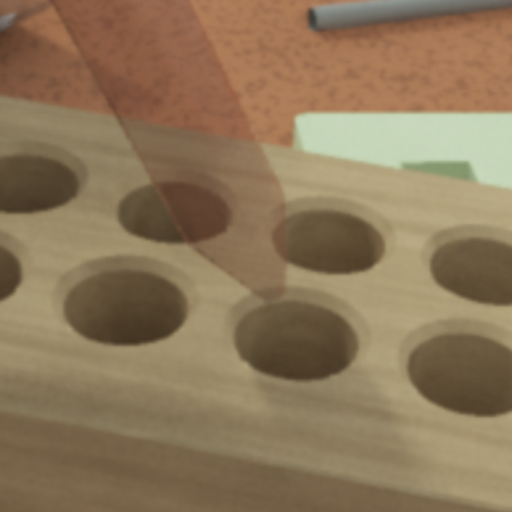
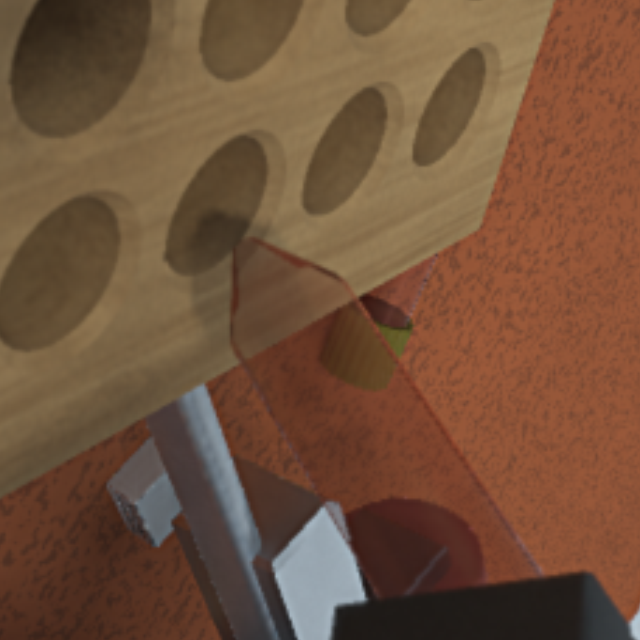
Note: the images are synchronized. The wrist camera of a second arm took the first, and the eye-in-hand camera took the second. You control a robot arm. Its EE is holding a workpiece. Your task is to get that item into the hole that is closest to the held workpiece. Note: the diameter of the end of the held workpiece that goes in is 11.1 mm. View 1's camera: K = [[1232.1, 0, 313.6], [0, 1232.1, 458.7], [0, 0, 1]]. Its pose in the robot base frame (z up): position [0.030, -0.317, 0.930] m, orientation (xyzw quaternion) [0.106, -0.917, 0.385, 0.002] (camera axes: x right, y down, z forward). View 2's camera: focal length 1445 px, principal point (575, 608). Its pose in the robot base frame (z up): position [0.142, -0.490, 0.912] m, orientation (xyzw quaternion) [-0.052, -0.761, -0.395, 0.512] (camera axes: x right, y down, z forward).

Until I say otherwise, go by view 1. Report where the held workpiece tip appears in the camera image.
(275, 293)
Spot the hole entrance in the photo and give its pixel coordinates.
(297, 331)
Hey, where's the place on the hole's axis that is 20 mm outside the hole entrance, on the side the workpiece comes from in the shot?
(312, 170)
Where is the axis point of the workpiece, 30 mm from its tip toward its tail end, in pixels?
(139, 35)
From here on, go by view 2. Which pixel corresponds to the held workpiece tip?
(247, 250)
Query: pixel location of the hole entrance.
(227, 214)
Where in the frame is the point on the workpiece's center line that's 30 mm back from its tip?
(396, 485)
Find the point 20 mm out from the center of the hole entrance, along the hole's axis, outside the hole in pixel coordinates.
(408, 331)
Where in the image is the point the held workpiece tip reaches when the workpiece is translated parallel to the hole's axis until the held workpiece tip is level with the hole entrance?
(207, 223)
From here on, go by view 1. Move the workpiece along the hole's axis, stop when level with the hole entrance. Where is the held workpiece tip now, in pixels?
(272, 327)
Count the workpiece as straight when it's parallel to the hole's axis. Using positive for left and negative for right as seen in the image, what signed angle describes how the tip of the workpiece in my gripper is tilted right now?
-28°
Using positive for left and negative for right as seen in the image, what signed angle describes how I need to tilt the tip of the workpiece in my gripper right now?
28°
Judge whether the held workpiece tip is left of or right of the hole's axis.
left
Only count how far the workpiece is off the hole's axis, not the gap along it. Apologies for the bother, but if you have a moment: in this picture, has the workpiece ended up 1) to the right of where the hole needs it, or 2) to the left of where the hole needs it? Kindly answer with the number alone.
2
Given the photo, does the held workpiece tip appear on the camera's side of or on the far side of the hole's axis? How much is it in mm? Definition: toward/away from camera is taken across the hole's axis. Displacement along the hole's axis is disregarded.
far side, 0.4 mm
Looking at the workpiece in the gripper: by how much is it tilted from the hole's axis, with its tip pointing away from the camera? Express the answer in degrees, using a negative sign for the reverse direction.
-4
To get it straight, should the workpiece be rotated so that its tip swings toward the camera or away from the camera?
Away from the camera
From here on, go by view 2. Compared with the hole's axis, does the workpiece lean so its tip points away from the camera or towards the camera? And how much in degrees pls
away, 24°
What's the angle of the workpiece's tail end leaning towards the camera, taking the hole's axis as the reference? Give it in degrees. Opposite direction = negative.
24
